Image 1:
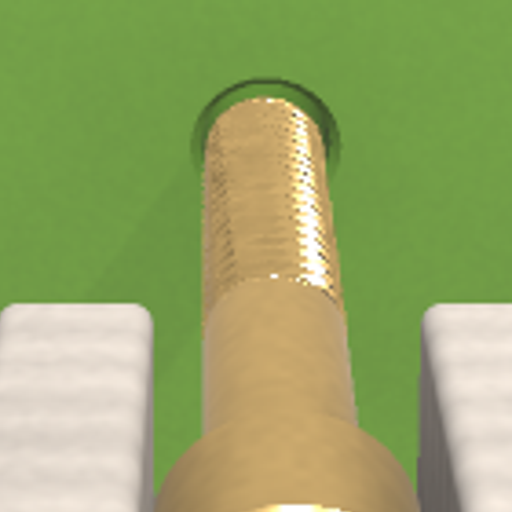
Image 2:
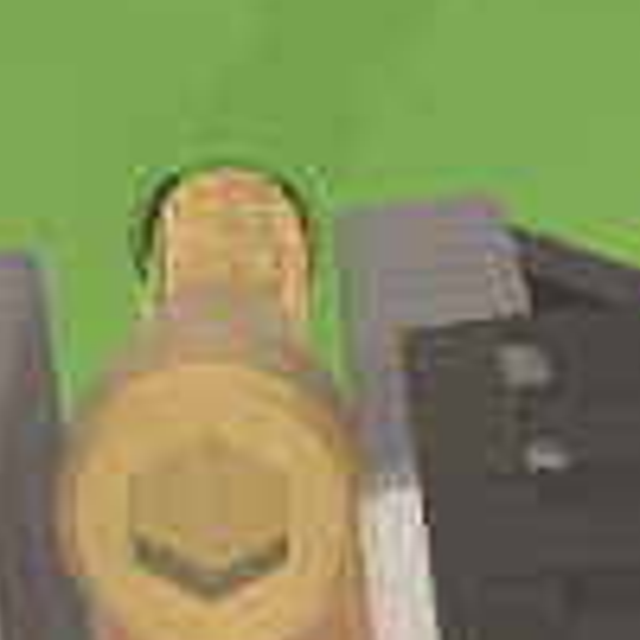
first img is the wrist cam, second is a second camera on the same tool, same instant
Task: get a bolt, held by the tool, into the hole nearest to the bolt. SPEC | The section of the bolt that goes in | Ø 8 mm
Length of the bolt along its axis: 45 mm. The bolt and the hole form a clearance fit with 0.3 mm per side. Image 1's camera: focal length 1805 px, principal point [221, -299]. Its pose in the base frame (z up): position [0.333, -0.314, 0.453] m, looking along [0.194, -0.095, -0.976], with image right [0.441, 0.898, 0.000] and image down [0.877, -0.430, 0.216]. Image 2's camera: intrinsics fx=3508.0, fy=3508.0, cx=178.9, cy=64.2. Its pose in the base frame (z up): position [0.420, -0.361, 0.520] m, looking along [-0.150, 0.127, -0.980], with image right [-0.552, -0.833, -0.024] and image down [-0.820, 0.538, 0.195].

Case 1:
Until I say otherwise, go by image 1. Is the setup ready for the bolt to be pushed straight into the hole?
Yes. It's lined up and straight, so slide it straight in.
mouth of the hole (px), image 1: [265, 148]
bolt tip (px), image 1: [263, 149]
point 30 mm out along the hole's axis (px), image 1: [280, 421]
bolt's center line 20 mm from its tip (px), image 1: [273, 314]
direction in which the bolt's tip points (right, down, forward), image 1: [0.00, -0.22, 0.98]
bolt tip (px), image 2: [227, 238]
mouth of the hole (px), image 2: [224, 238]
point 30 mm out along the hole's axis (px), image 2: [216, 404]
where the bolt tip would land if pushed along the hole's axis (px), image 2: [227, 237]
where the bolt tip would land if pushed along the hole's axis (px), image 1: [263, 148]
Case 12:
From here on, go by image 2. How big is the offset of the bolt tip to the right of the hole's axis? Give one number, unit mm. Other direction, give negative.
+0.1
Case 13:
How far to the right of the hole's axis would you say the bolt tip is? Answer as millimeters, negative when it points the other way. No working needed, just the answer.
+0.1
